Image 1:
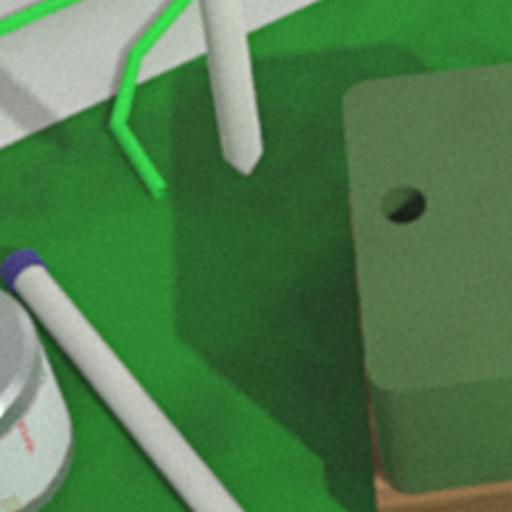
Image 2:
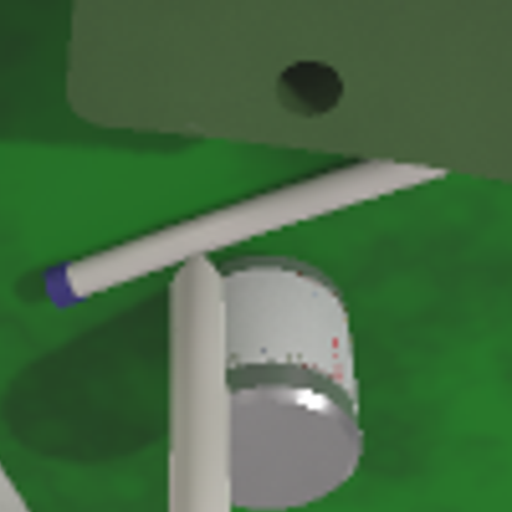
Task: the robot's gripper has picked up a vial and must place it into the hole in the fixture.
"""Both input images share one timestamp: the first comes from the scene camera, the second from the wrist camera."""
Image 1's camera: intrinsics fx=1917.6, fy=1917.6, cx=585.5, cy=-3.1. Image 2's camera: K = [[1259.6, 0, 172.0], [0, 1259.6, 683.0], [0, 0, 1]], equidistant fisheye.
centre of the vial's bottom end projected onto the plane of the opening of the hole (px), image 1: (247, 178)
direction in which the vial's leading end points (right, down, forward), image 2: [0.01, -0.84, 0.55]
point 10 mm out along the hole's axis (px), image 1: (400, 178)
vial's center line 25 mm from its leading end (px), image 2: (198, 357)
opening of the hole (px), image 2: (308, 89)
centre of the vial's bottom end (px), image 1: (245, 170)
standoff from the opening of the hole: 3.0 mm
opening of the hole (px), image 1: (403, 204)
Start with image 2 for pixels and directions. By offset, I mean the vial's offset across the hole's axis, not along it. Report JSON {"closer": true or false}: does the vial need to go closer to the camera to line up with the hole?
{"closer": true}
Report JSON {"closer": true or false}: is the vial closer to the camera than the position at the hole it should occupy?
{"closer": false}
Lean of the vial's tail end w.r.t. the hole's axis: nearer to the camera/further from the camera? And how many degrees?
2° nearer
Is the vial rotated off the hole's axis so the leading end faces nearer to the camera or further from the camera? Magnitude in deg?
2° further
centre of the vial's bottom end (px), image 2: (197, 257)
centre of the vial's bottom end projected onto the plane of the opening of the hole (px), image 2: (197, 246)
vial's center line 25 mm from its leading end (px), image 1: (234, 100)
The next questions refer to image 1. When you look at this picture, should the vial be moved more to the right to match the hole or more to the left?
right
